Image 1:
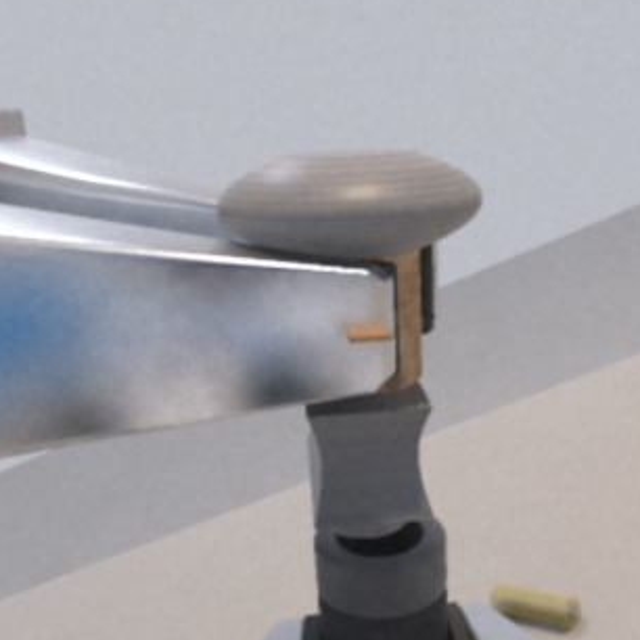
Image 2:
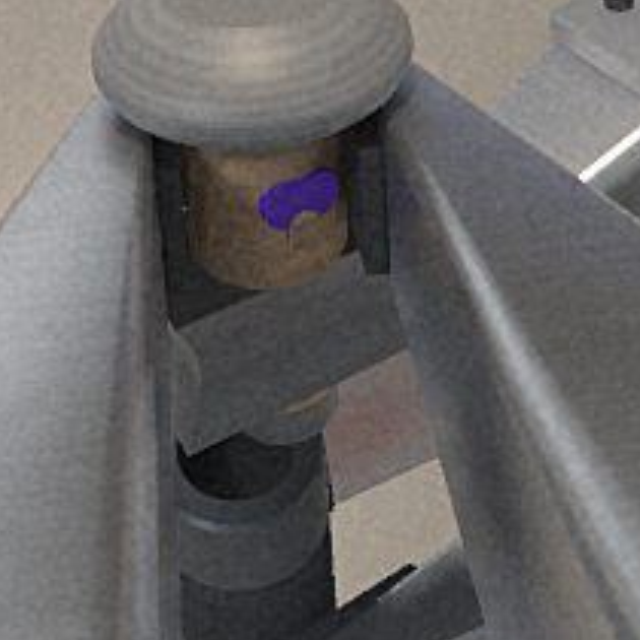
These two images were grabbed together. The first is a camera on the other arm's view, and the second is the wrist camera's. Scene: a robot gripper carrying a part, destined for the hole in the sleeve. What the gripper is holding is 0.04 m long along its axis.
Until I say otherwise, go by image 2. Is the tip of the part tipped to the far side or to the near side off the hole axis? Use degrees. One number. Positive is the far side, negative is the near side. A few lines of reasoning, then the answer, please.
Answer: Tip at (281, 398)
30 mm back along its center line: (255, 97)
If it were straight, that would be at (258, 96)
The difference has a component of 0.2 px to the near side
At about 6.77 px/mm, that's 0.2 / 6.77 = 0.0 mm
Its tail end leans asin(0.0 / 30) = 0° that way
So: 0
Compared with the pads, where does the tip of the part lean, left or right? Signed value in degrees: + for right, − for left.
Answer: 1
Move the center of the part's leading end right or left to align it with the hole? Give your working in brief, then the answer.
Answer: Tip at (281, 398), hole at (235, 446)
Gap along the axis ≈ 4.8 mm
Pushed straight in, it lands at (285, 442)
Its miss has a component of 49.8 px right
Scale that way ≈ 11.08 px/mm
Offset = 49.8 / 11.08 = 4.5 mm
So: left
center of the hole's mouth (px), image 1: (379, 533)
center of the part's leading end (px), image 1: (365, 516)
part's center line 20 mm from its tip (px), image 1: (357, 348)
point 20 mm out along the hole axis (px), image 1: (372, 377)
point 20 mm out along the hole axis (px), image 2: (218, 254)
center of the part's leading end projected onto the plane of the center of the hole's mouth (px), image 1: (367, 552)
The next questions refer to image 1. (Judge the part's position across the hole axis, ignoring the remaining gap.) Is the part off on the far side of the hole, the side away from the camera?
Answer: No
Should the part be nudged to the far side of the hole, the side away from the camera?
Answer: Yes
